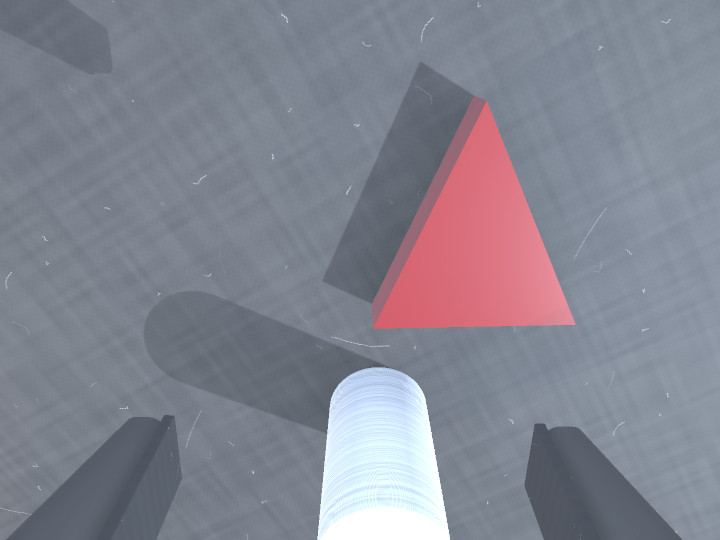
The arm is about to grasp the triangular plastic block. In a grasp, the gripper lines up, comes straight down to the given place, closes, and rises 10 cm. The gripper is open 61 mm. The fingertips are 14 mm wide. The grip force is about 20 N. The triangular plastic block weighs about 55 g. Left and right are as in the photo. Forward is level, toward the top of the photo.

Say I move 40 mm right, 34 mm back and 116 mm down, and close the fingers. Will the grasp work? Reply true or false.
false

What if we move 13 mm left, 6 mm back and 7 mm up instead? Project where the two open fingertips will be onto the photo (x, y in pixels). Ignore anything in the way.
[94, 504] and [459, 512]

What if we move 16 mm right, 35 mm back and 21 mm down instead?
[294, 509] and [556, 515]

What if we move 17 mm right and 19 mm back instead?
[281, 528] and [607, 535]

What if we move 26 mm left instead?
[28, 445] and [377, 453]

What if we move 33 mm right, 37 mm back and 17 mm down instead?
[365, 531] and [634, 537]

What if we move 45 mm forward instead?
[142, 193] and [563, 203]
